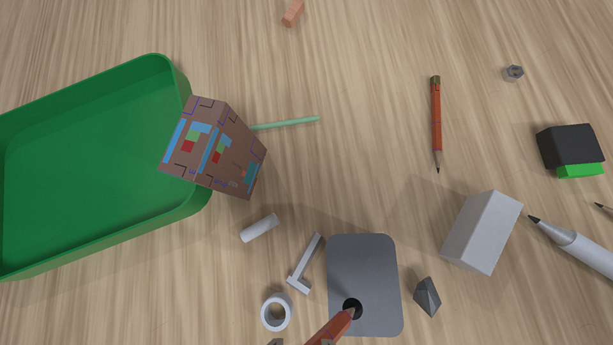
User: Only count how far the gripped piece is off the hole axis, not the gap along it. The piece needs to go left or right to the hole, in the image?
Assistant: Left

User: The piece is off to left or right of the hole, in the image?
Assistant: Right

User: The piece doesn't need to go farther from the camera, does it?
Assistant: Yes, it does.

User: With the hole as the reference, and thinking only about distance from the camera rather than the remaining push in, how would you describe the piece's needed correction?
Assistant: Further from the camera

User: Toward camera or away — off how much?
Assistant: 2 mm toward the camera.

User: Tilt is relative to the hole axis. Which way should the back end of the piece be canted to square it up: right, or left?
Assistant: It should be canted right.

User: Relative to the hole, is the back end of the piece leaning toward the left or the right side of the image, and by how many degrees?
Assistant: Toward the left side, 21 degrees
